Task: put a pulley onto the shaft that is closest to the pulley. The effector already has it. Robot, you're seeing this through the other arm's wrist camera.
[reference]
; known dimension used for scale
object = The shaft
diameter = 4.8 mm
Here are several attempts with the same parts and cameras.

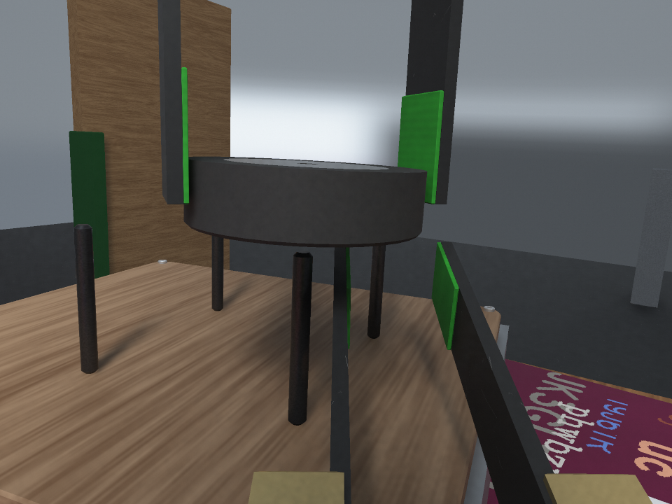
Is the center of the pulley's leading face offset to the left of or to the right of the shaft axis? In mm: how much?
right, 0.1 mm
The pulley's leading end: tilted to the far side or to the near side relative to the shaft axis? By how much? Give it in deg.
0 degrees
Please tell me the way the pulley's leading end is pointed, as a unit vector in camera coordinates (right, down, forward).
[-0.06, 0.98, 0.20]

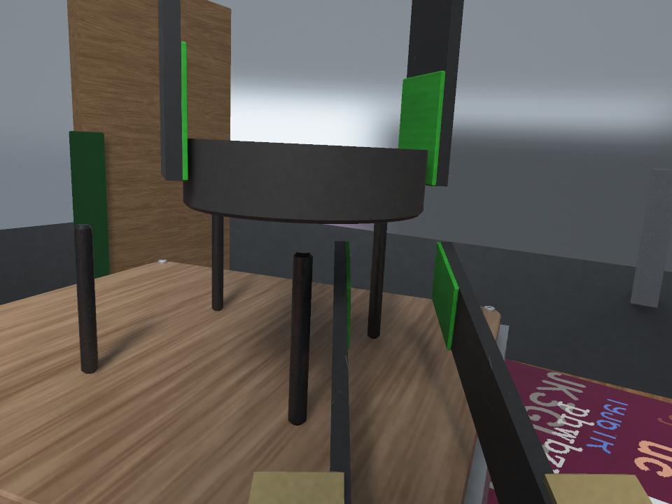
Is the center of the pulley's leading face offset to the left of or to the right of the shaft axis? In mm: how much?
0.0 mm
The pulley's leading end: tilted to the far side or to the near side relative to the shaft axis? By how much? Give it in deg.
0 degrees
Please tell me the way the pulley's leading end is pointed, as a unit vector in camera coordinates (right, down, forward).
[-0.05, 0.98, 0.20]

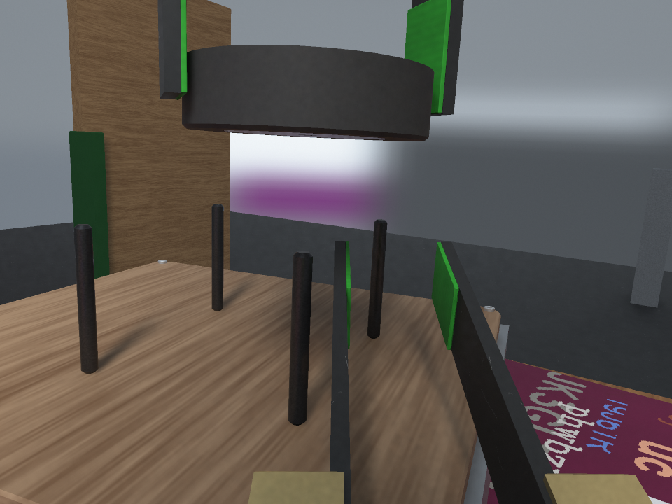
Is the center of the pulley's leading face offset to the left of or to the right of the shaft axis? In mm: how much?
0.0 mm
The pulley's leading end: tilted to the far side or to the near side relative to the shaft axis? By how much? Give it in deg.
0 degrees
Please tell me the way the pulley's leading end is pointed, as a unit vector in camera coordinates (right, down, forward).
[-0.05, 0.98, 0.20]

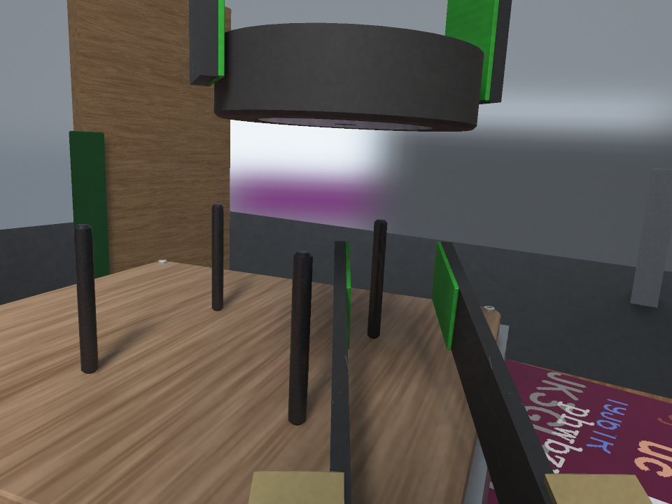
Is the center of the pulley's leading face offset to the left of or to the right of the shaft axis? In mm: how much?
right, 8.3 mm
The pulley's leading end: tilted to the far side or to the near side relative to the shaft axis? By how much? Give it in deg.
0 degrees
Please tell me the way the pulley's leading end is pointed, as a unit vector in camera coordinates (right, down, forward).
[-0.05, 0.98, 0.20]

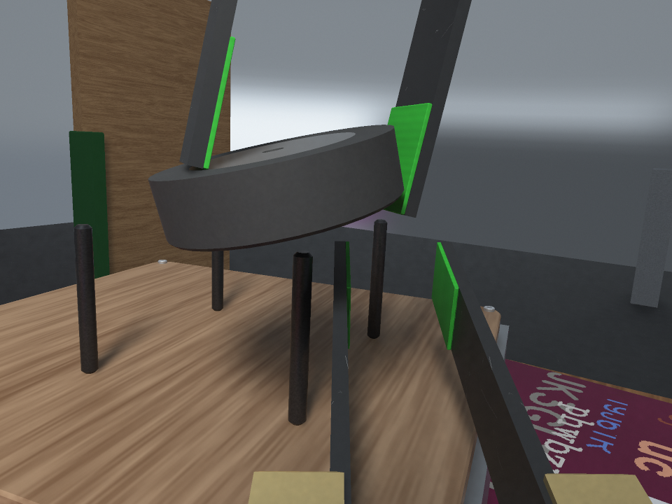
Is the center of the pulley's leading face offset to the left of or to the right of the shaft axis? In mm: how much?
left, 4.1 mm
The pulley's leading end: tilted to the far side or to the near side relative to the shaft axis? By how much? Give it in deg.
far side, 5 degrees
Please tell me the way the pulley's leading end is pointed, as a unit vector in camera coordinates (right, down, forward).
[0.19, 0.94, 0.29]
